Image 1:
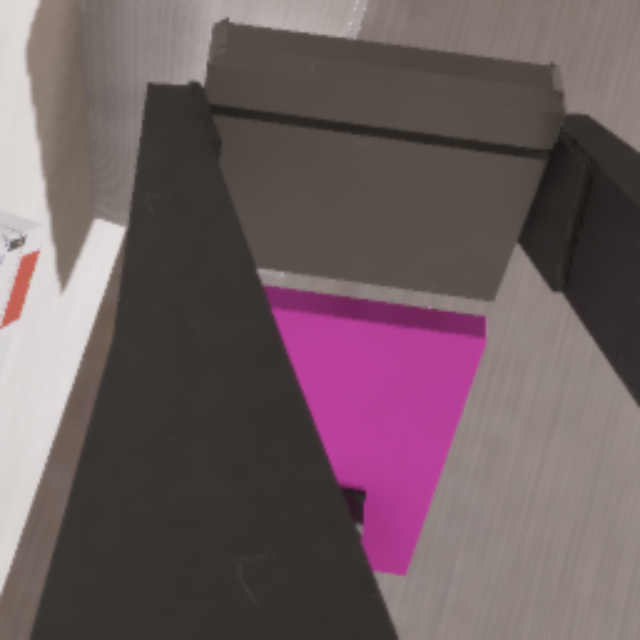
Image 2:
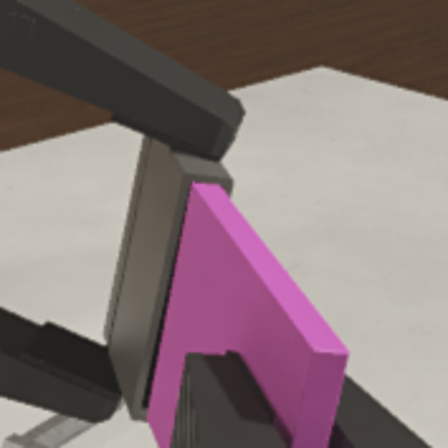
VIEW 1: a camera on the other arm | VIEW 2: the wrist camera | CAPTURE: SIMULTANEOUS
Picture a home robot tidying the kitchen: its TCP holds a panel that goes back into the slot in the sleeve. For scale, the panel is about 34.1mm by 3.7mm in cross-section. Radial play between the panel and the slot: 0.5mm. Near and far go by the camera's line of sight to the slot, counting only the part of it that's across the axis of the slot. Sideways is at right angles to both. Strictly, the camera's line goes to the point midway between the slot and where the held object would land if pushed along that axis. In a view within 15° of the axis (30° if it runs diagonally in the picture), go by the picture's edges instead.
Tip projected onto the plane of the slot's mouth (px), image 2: (172, 286)
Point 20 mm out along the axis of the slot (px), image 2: (208, 363)
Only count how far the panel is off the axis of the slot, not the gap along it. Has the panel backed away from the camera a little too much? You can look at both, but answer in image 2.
No
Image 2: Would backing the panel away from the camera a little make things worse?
No
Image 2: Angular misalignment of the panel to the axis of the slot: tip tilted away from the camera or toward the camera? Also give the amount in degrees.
0.9° away
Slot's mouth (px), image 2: (180, 304)
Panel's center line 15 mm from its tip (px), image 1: (329, 380)
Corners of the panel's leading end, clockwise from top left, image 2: (191, 182), (219, 185), (172, 421), (146, 418)
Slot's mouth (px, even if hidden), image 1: (336, 257)
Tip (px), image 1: (346, 306)
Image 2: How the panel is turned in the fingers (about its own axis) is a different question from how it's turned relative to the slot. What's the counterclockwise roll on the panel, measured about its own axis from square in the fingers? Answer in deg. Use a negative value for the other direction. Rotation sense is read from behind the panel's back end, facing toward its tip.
-1.4
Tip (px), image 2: (181, 305)
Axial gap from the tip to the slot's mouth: 6.9 mm
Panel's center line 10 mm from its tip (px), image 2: (197, 333)
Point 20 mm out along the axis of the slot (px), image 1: (310, 359)
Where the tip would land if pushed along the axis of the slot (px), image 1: (356, 270)
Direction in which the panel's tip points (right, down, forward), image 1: [0.04, -0.74, -0.67]
